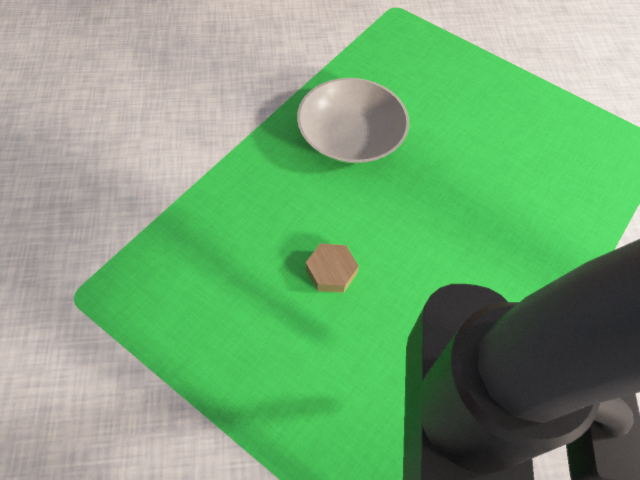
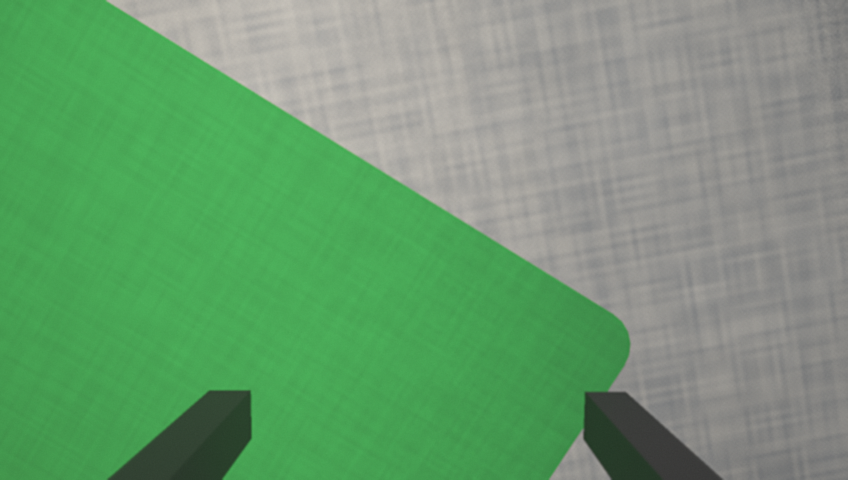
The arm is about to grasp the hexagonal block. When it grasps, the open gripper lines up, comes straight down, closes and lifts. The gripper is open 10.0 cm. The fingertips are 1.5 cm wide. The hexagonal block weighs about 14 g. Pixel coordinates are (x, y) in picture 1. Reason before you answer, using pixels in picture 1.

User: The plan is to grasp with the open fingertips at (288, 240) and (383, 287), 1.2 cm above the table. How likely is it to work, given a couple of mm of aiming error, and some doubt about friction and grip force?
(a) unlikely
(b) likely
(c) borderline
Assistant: Way in: clear.
The fingers overlap it by 0.4 cm from their tips.
Width at the pads: 4.3 cm
Once gripped, the pads press on it head-on.
Weight: about 14 g
Center of mass: (331, 267), 0.4 cm horizontally from the middle of where it's gripped
The pads can hold that.
Answer: b
